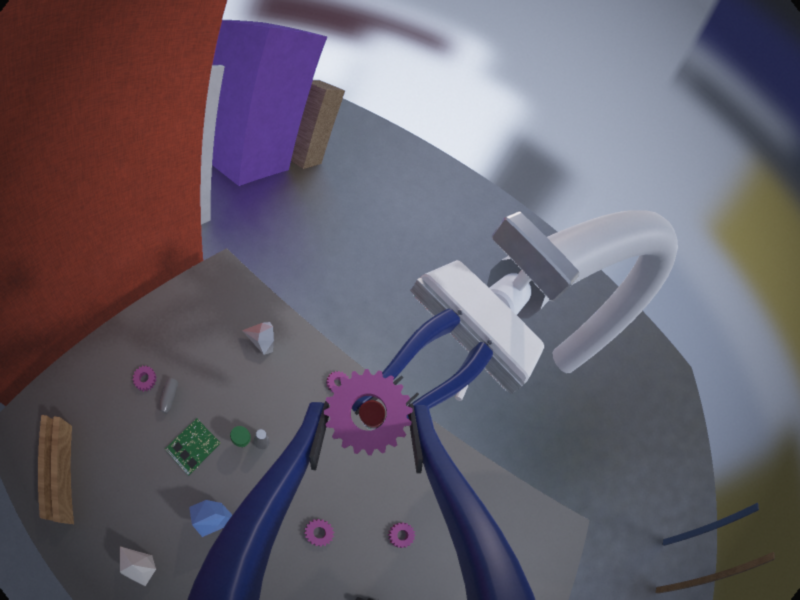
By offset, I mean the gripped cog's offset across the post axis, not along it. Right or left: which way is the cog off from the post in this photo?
It's off to the left.
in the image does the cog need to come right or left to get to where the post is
right
